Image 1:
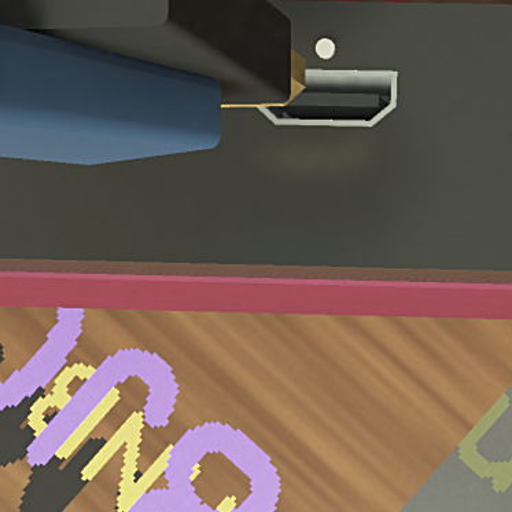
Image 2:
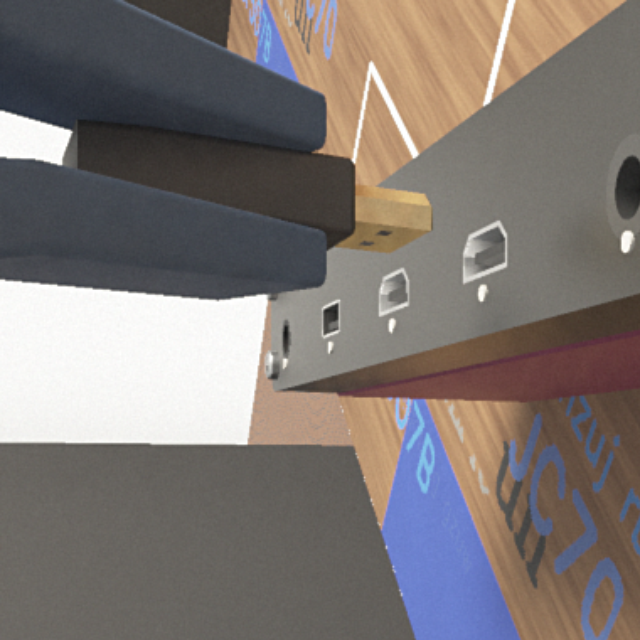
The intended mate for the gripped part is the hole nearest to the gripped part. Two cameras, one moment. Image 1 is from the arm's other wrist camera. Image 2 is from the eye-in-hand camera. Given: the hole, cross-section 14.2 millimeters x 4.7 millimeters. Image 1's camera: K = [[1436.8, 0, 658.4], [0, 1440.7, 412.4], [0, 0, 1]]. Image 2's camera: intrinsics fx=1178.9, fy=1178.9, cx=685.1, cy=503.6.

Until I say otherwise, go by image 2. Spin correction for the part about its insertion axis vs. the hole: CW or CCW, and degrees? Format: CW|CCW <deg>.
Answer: CW 1.6
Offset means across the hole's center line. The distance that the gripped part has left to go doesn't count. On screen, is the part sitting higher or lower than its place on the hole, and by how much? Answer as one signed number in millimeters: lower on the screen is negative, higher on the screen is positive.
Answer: +2.5 mm
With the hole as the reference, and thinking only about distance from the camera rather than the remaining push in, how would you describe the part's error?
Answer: Closer to the camera than the target
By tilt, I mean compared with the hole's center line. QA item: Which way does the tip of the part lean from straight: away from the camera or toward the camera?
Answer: The tip leans 2.1° away from the camera.
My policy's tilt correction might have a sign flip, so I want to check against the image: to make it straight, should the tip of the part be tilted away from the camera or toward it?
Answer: The tip should be tilted toward the camera.
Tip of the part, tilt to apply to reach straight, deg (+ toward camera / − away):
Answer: 2.1°
